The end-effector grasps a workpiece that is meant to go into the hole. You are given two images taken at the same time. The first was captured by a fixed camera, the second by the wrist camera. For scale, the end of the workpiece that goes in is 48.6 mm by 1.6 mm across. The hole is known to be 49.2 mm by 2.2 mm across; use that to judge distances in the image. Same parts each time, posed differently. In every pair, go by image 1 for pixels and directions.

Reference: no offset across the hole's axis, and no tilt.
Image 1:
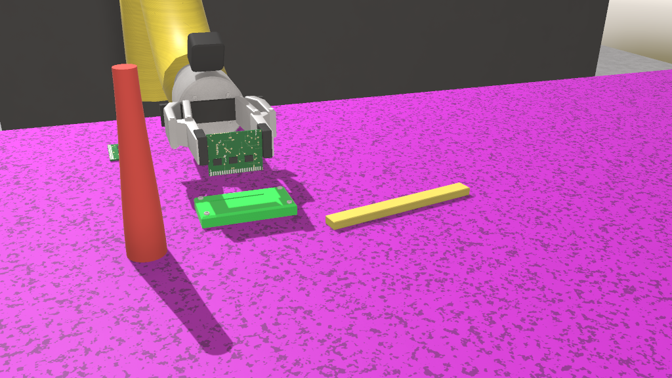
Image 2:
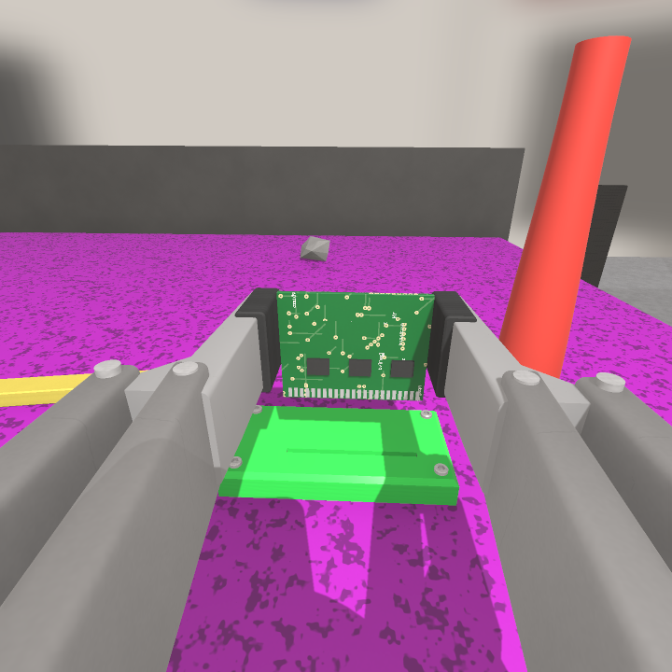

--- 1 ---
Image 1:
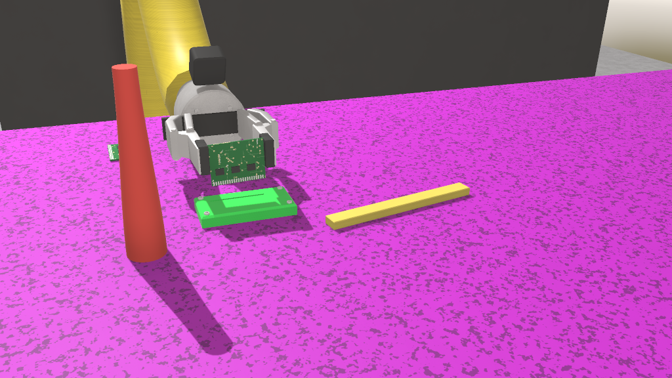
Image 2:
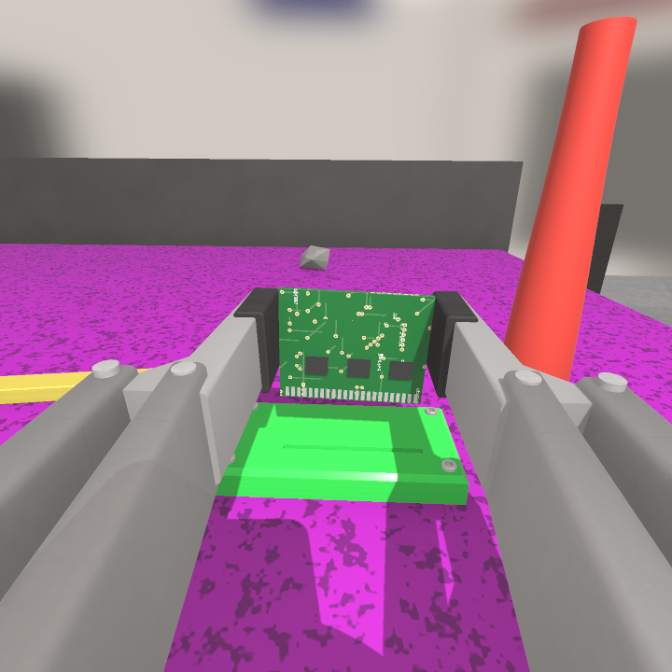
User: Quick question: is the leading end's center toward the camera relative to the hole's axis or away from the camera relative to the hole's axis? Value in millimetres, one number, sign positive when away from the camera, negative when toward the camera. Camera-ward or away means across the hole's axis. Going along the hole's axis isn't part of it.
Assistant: -4.3
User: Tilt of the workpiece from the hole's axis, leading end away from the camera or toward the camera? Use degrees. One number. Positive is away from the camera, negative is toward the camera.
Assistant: 0
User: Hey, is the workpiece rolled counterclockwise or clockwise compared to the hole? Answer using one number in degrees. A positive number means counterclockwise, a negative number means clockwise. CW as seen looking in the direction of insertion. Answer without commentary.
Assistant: 0
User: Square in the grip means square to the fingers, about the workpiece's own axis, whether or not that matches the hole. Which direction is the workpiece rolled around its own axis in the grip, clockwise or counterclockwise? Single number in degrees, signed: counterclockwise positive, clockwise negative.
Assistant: 0
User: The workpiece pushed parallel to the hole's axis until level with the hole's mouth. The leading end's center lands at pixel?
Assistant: [240, 199]
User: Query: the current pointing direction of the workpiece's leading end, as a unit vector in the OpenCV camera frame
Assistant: [0.02, 0.91, 0.42]

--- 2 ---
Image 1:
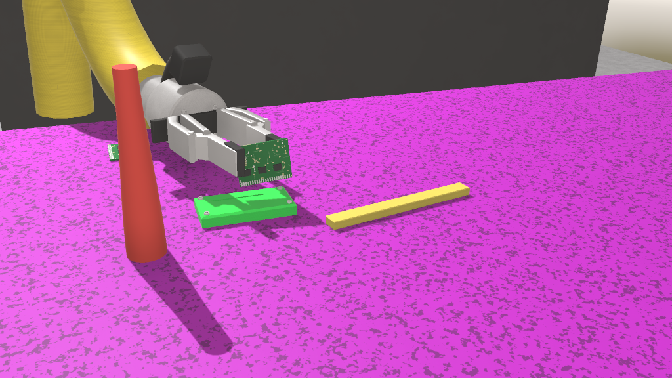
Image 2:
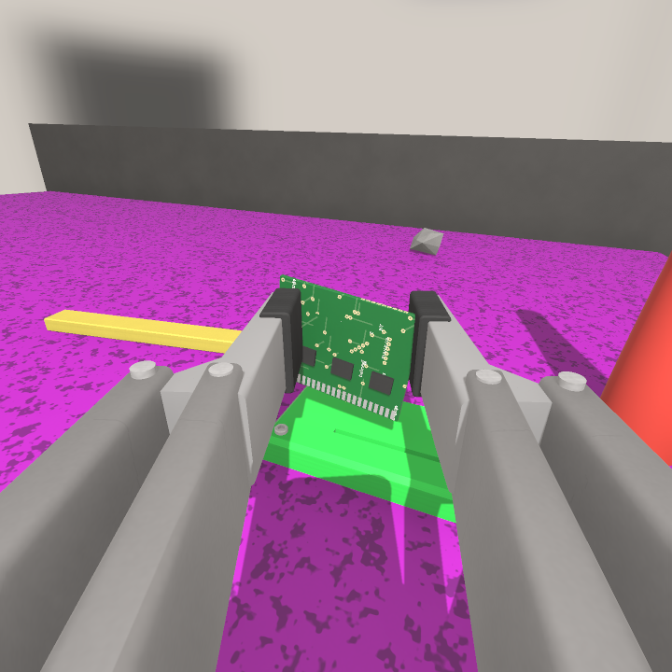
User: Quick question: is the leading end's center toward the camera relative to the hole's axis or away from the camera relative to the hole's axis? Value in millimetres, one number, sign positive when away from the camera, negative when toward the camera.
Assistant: +3.2
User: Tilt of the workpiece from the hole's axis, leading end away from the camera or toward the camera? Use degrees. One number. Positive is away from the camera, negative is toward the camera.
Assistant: +1
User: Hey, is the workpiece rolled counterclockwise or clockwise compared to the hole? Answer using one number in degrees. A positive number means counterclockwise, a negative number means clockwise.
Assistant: -4
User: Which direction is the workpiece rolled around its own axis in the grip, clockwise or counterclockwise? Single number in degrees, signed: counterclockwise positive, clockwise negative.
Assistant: -23
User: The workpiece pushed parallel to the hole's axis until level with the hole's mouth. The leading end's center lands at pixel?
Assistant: [266, 194]
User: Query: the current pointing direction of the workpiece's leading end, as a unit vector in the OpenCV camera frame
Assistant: [0.08, 0.90, 0.43]

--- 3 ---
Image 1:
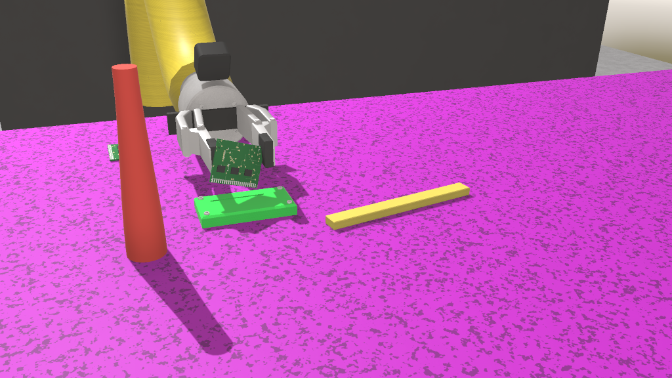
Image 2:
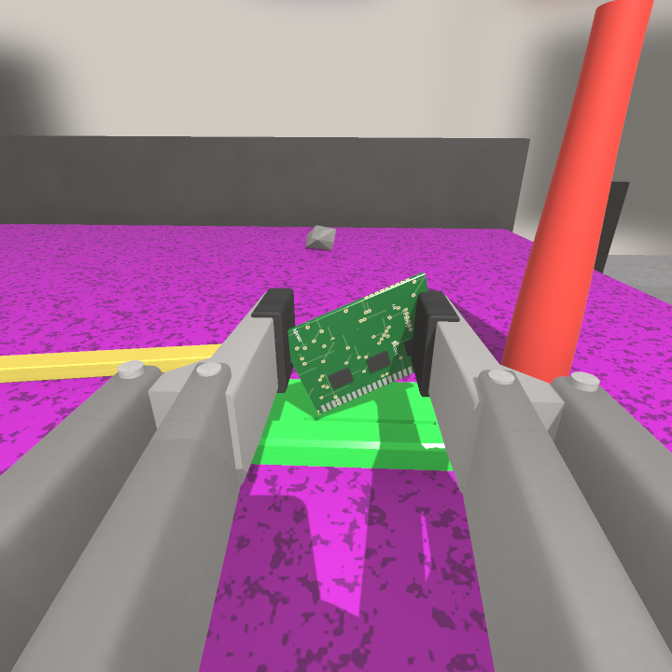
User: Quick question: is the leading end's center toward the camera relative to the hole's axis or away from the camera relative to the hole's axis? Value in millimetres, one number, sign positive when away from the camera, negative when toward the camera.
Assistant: -2.8
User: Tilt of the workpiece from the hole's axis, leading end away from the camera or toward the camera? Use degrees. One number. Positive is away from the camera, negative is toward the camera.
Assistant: -19
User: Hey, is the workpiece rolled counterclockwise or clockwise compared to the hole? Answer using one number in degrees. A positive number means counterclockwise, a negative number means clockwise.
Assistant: +17
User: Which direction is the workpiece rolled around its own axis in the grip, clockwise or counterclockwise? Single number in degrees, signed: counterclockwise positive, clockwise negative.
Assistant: +19
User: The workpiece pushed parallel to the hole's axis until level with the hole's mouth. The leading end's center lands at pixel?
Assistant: [234, 199]
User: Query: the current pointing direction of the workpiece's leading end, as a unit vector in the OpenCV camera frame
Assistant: [-0.19, 0.98, 0.07]

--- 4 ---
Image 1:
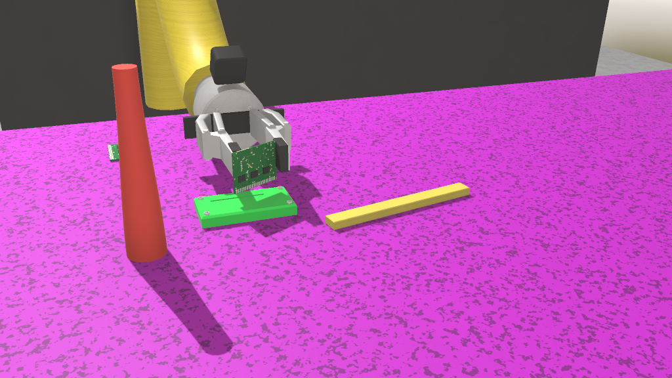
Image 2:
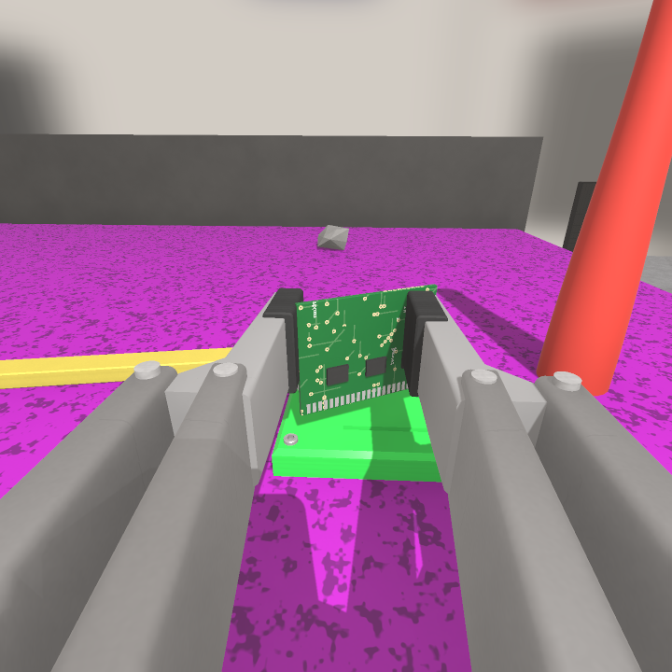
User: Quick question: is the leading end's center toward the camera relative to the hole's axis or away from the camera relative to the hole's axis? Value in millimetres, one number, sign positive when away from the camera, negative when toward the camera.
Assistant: +0.1
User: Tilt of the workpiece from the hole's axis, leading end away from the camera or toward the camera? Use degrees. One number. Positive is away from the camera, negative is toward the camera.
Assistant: 0
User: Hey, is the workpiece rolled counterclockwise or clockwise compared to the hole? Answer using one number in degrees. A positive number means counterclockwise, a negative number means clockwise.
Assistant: +26
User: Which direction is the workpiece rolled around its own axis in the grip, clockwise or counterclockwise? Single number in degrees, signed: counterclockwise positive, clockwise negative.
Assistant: +26
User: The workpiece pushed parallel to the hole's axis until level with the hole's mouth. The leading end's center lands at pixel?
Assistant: [256, 196]
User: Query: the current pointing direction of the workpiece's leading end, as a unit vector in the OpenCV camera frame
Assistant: [-0.02, 0.91, 0.41]
